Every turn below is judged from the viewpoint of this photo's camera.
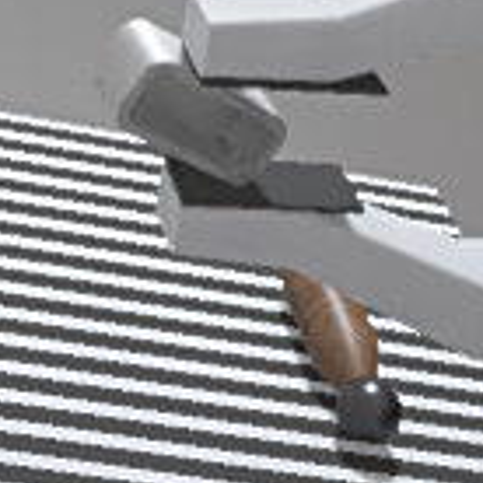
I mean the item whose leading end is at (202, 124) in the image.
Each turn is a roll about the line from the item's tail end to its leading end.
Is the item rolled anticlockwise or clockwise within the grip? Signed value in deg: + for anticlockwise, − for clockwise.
-27.0
